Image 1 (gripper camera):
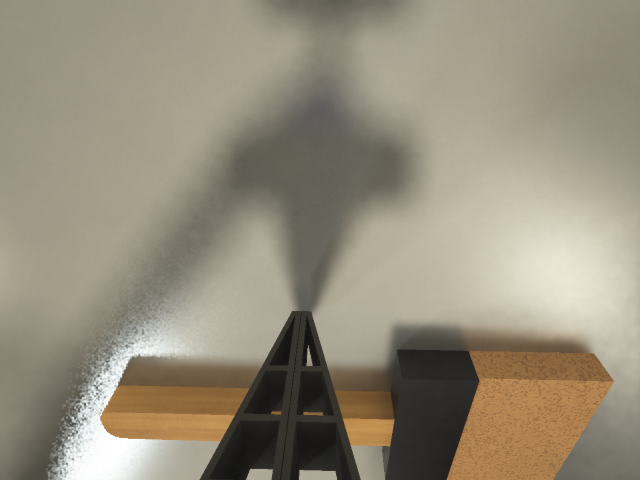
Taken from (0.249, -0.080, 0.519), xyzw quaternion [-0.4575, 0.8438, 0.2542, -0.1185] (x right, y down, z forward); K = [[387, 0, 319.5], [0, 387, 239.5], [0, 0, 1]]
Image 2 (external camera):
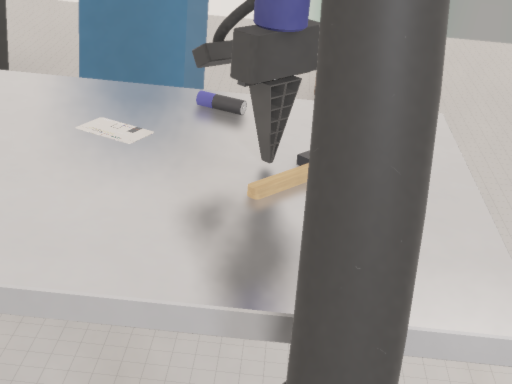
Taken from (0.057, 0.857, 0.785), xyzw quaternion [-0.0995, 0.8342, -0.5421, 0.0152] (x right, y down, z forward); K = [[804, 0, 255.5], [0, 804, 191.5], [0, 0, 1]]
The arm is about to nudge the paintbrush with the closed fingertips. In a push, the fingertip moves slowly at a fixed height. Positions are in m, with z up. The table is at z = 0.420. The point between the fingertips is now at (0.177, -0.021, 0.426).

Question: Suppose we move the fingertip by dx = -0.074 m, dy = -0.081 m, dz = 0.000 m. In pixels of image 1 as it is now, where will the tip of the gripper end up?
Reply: (613, 368)

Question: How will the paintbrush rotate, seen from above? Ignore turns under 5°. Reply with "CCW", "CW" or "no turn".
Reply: no turn
